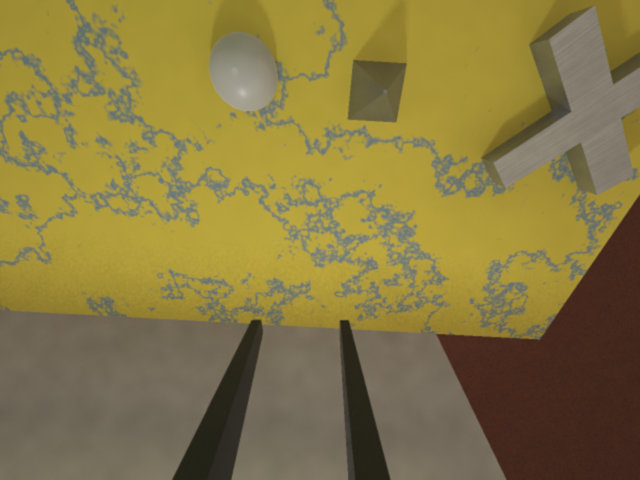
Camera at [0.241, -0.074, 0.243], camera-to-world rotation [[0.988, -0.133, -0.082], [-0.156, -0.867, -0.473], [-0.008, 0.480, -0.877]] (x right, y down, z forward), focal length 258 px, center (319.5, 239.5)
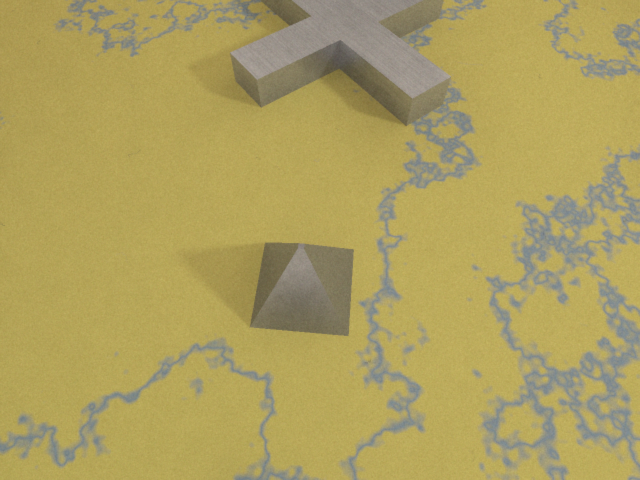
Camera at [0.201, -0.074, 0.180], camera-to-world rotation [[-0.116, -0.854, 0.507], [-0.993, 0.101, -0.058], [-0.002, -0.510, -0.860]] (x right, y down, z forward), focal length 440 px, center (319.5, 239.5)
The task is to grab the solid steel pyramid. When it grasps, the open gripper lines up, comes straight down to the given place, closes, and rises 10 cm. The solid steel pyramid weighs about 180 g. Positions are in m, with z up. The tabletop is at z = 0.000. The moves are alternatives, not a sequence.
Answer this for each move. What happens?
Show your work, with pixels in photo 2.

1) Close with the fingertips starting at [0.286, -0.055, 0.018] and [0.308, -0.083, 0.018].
Open fingertips: [250, 270] and [312, 218]
Their height above the table: 0.018 m
Way in: clear.
The fingers overlap it by 0.007 m from their tips.
They meet a corner or a slope.
That's too steep for friction to hold.
Answer: It slips out as the fingers close.

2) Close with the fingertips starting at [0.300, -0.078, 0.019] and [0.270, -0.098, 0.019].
Open fingertips: [303, 234] and [360, 292]
Their height above the table: 0.019 m
Way in: clear.
The fingers overlap it by 0.012 m from their tips.
They meet a corner or a slope.
That's too steep for friction to hold.
Answer: It slips out as the fingers close.
